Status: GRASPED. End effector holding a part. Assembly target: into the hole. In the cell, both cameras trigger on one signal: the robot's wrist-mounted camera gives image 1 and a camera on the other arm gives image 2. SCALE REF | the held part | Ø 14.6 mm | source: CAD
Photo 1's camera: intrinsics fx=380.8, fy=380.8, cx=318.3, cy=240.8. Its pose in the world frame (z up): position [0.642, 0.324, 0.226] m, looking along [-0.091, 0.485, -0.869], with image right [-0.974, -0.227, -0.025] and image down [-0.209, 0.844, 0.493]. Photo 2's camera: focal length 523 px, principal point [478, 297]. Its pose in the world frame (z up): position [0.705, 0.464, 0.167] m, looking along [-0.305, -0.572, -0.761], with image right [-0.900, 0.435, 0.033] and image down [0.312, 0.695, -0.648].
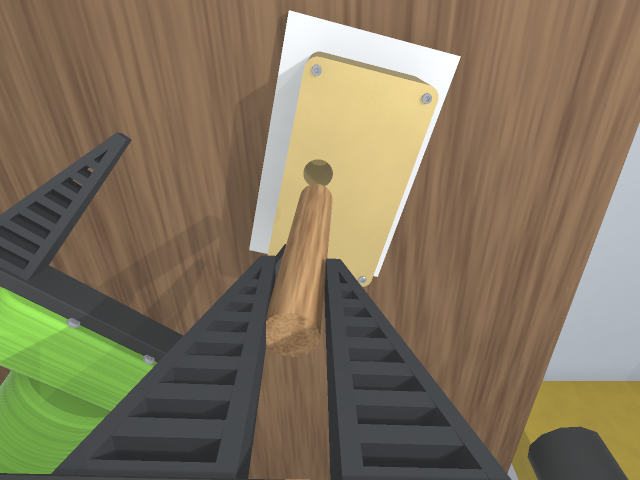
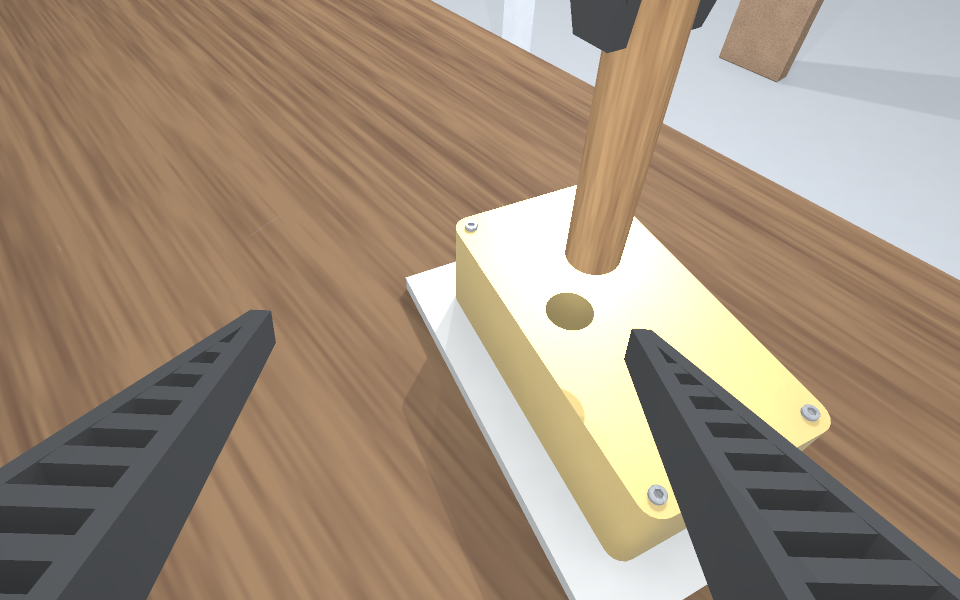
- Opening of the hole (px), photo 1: [318, 173]
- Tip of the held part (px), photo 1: [316, 199]
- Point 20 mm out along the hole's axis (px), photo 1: [316, 188]
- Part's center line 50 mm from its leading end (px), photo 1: [304, 259]
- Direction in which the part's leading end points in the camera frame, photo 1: [0.07, -0.49, 0.87]
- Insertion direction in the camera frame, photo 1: [0.02, -0.49, 0.87]
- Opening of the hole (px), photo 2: [569, 310]
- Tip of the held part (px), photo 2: [592, 254]
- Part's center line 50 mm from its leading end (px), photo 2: [636, 72]
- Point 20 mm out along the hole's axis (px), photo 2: [581, 265]
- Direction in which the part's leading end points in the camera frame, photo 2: [0.00, 0.63, 0.78]
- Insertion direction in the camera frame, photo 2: [-0.03, 0.65, 0.76]
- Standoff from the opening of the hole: 26 mm
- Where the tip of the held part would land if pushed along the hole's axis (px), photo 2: [575, 316]
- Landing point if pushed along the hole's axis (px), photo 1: [317, 178]

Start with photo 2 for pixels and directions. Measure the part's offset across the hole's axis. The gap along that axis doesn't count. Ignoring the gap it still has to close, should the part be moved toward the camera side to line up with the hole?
No

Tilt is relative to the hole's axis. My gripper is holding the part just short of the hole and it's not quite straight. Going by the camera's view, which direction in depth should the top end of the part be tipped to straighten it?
Away from the camera

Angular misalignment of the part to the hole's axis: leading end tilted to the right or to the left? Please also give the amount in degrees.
Right, 1°

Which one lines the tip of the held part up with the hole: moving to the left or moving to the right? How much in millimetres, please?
Left, 2 mm

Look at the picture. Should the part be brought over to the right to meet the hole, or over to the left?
left
